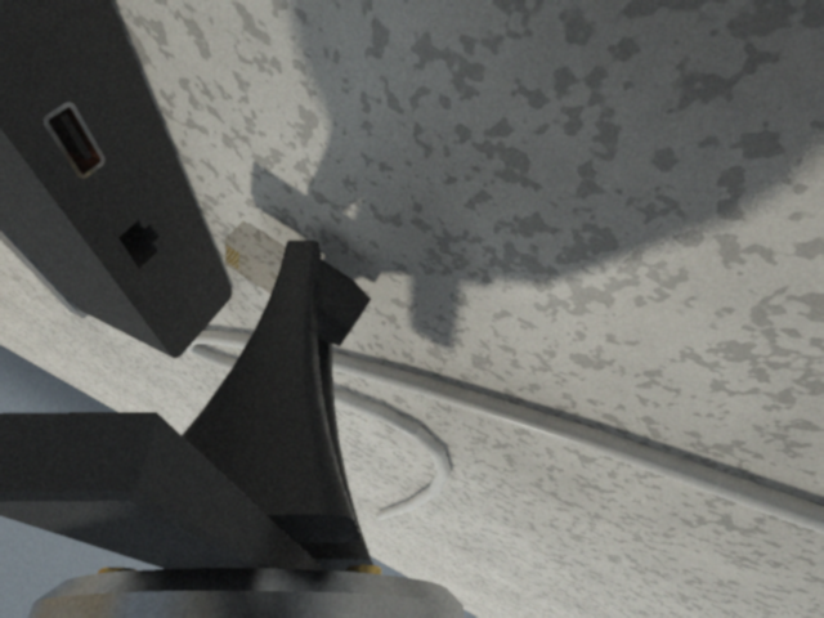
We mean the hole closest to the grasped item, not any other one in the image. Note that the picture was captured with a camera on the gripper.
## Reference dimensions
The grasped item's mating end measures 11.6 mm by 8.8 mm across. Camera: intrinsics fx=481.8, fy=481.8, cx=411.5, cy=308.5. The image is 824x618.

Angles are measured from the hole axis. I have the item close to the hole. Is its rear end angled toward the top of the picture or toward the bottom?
Bottom

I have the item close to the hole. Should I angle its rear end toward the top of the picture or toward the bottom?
Top

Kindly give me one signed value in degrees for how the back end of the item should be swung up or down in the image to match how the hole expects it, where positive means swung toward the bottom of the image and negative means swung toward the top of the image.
-9°

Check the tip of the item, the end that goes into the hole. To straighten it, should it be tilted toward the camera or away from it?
Away from it

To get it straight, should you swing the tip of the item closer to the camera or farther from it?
farther

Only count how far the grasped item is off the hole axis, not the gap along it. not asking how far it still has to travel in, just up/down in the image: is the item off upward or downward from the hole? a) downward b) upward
b

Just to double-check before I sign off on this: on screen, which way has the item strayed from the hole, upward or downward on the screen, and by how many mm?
Upward, 9.8 mm
